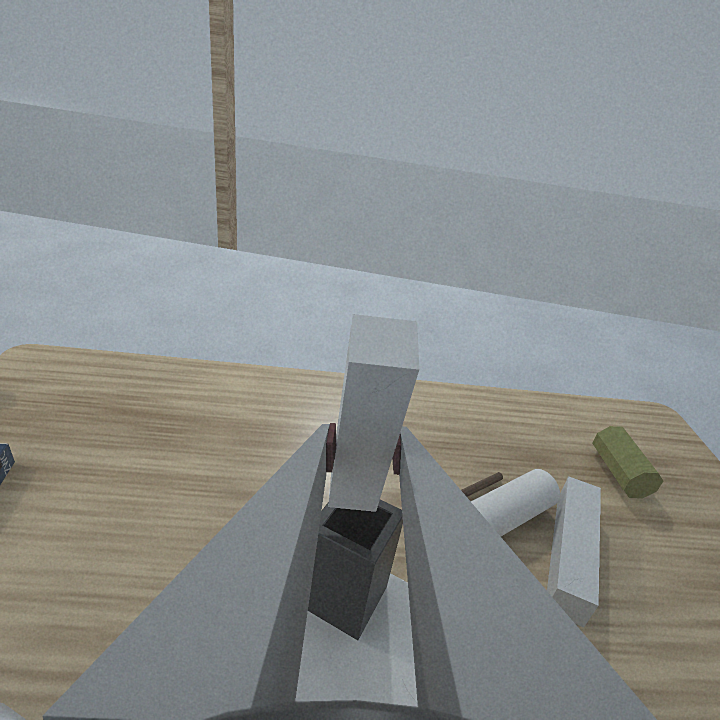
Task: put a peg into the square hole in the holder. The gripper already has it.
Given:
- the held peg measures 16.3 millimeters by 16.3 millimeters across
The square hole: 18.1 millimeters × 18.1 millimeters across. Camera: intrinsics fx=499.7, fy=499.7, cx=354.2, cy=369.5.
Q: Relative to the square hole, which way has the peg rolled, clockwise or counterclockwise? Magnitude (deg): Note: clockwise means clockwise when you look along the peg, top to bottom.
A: 27° counterclockwise
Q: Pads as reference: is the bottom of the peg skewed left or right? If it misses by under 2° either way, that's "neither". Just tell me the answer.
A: Left
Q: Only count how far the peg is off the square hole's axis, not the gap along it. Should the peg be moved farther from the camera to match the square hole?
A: No
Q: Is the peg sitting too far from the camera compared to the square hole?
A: Yes
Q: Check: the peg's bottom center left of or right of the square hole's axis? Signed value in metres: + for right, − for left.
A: -0.0036
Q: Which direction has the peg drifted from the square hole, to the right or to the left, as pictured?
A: It has drifted to the left.
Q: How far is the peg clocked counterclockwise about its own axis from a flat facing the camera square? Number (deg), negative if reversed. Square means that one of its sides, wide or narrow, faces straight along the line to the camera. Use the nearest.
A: 8
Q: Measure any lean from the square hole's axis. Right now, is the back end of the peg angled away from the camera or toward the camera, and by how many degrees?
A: Toward the camera, 15 degrees
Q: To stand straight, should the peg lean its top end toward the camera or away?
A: away
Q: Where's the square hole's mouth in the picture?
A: (358, 519)
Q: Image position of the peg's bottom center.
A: (353, 487)
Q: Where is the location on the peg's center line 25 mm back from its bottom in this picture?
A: (361, 448)
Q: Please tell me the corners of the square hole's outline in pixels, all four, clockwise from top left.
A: (348, 492), (391, 513), (369, 549), (323, 525)
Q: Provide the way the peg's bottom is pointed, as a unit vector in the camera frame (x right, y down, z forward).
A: [-0.11, 0.66, 0.74]
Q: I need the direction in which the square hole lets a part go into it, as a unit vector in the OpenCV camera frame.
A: [-0.11, 0.83, 0.55]
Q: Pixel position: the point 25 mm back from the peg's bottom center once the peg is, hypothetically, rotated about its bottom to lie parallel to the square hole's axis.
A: (362, 432)
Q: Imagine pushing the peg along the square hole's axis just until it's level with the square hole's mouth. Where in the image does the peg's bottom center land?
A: (349, 511)
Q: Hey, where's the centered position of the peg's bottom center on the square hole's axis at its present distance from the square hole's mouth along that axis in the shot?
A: (362, 495)
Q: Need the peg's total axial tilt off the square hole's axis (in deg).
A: 15
